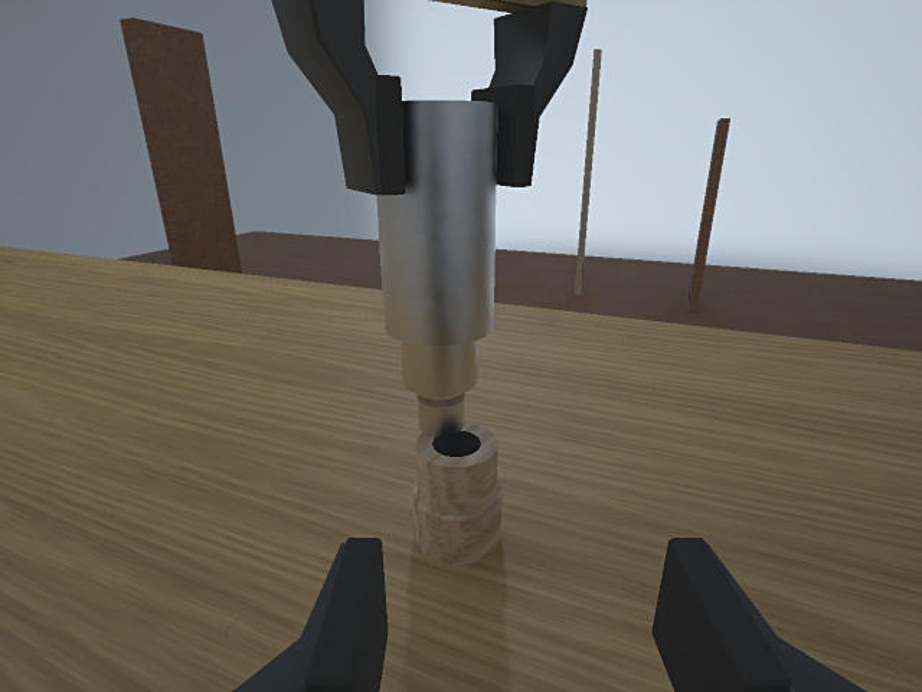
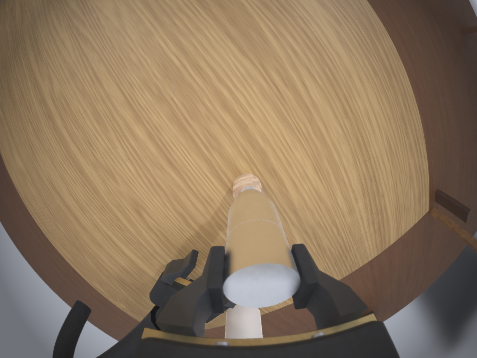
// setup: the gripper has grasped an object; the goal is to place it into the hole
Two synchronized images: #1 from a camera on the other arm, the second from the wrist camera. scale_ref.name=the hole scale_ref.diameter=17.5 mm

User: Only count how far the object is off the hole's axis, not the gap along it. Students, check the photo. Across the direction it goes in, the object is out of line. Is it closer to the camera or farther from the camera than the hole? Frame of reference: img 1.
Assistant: Farther
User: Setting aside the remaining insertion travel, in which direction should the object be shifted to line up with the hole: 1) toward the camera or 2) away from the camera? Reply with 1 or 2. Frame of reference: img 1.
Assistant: 1
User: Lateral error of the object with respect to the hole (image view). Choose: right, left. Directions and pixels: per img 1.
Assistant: Left
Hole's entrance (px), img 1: (456, 443)
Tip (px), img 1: (441, 425)
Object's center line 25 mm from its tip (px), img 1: (440, 364)
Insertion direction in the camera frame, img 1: [0.00, 0.93, 0.37]
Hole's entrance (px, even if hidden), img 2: (249, 202)
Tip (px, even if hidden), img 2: (249, 193)
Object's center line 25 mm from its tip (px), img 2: (251, 206)
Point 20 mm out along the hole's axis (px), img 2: (250, 212)
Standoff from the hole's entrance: 2.1 mm
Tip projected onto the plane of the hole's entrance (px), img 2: (249, 193)
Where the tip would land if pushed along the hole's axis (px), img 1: (441, 430)
